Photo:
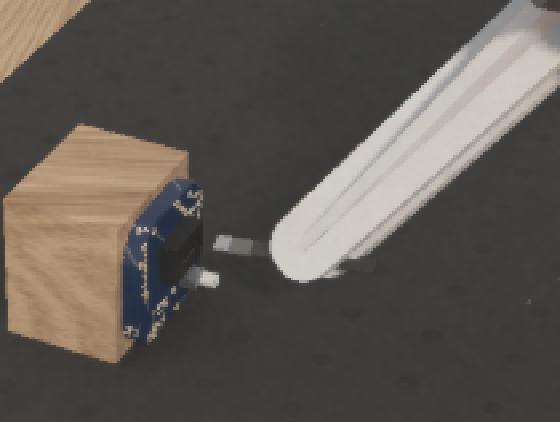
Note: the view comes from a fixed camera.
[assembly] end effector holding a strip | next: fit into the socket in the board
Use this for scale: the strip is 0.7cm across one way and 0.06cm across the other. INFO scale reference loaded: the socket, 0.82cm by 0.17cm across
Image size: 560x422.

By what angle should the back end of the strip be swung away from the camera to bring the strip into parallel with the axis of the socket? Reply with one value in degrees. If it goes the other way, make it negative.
-9.2
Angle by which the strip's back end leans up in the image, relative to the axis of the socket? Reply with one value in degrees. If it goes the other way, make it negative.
7.1
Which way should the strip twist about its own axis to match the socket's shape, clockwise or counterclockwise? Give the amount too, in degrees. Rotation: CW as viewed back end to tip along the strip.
Unclear from this view: somewhere between 22.0 degrees clockwise and 26.0 degrees counterclockwise. I'd look again from closer, or from another side.
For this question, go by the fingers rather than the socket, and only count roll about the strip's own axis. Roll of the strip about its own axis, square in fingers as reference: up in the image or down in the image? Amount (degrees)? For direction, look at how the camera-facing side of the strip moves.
Unclear from this view: somewhere between 7.0 degrees down and 55.0 degrees down. A closer look or another angle would help.
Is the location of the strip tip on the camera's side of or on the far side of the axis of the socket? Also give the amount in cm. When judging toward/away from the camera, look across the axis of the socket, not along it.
Can't tell exactly from this view: somewhere between 0.60 cm to the camera's side and 0.40 cm to the far side. I'd look again from closer, or from another side.
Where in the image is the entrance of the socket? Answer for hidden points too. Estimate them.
[188, 253]
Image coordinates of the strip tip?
[215, 242]
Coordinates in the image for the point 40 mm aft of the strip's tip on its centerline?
[361, 264]
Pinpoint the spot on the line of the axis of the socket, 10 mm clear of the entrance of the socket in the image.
[221, 262]
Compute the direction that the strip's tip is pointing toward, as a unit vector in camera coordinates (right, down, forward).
[-0.97, -0.17, 0.20]
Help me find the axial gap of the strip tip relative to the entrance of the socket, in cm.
0.79 cm
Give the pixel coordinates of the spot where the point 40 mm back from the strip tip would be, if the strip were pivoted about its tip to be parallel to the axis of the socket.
[353, 281]
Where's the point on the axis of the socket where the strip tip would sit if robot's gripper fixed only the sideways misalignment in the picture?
[215, 260]
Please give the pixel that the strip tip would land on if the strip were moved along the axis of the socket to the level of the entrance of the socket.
[189, 235]
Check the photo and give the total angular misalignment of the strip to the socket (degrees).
11.6 degrees
